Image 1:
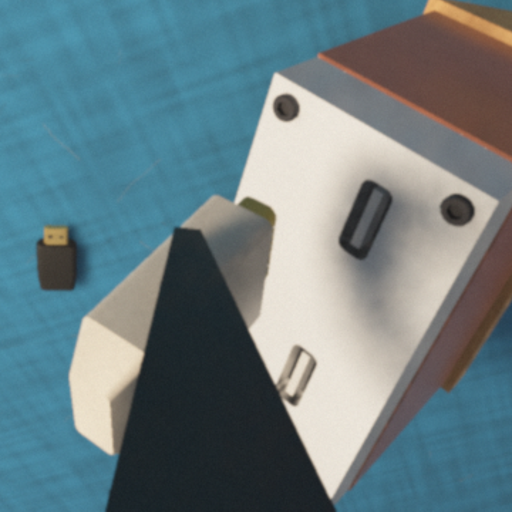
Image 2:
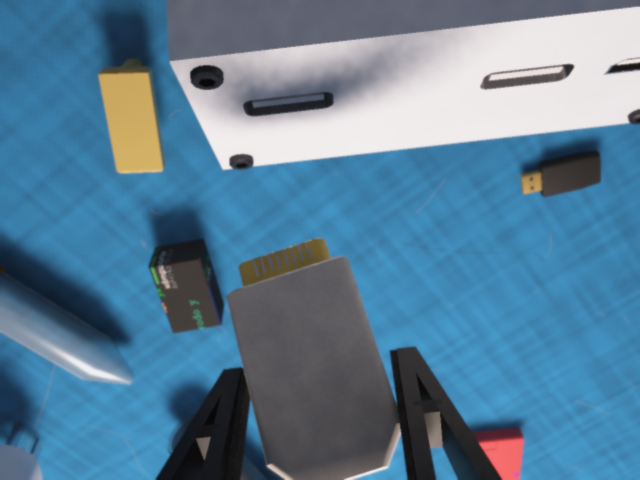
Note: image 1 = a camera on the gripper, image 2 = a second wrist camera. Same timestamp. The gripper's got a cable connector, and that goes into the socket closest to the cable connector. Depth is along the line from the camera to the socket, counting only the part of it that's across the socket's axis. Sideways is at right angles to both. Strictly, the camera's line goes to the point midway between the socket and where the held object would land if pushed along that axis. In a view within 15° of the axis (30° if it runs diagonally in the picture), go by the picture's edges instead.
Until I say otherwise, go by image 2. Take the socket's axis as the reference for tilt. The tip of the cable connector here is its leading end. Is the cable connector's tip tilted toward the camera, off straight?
No.

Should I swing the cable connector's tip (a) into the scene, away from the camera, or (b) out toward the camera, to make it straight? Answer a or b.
b

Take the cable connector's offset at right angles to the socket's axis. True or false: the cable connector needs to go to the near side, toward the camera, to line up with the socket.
True

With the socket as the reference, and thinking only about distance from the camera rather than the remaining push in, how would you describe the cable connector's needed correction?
Closer to the camera

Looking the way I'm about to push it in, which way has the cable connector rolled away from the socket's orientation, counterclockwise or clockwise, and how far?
Counterclockwise, 5°.

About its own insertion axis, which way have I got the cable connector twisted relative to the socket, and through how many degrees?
Counterclockwise, through 5 degrees.

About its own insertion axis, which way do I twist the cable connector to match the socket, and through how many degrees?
Clockwise, through 5 degrees.

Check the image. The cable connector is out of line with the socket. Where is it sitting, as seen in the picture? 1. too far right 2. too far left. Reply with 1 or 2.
2

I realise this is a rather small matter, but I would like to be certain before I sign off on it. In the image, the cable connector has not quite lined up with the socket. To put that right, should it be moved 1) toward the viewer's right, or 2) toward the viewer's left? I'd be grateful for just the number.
1

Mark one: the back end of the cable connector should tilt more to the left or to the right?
left

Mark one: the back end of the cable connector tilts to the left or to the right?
right
